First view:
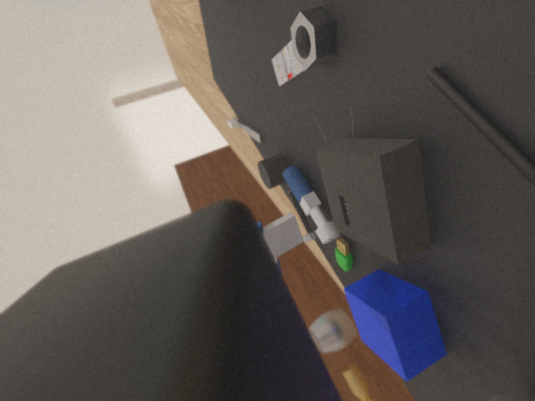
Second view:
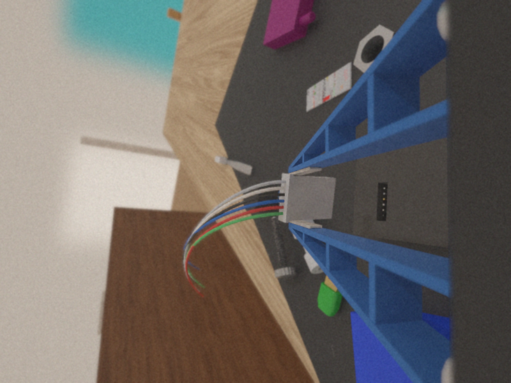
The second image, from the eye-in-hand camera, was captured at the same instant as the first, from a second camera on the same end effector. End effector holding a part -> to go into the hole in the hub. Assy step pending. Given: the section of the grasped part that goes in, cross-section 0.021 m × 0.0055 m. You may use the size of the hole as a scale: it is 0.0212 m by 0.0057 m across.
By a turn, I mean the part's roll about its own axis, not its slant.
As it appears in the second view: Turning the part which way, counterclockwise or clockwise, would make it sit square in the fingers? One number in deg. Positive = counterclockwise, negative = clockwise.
+9
